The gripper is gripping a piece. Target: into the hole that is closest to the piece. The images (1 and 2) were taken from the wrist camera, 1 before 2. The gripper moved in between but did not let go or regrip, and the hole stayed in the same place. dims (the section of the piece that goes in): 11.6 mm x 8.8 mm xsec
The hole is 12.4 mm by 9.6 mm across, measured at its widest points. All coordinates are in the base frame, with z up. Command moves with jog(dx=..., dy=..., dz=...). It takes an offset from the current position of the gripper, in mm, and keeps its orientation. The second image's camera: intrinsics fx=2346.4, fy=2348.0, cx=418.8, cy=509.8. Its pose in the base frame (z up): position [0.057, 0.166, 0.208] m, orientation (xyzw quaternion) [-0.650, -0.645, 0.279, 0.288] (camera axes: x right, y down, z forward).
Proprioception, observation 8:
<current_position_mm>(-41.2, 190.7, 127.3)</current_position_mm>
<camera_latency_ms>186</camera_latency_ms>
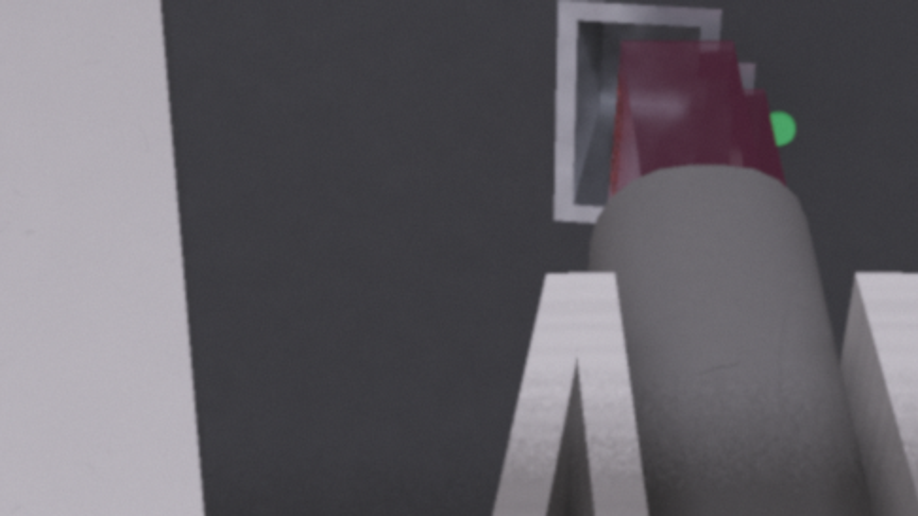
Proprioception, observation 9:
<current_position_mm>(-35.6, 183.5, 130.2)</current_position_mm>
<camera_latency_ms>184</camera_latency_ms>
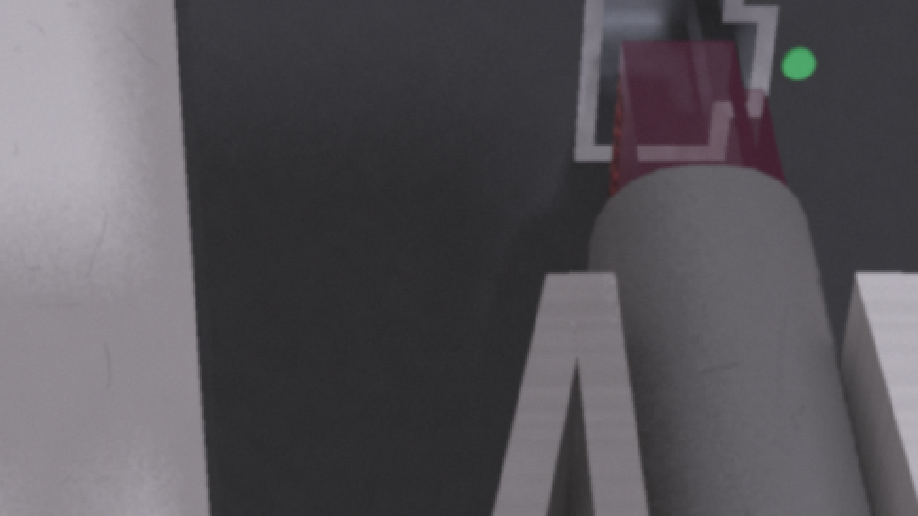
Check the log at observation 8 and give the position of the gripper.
(-41.2, 190.7, 127.3)
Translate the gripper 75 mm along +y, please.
jog(dx=0.0, dy=75.0, dz=0.0)
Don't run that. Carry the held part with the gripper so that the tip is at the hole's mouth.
jog(dx=-6.4, dy=-0.1, dz=0.2)
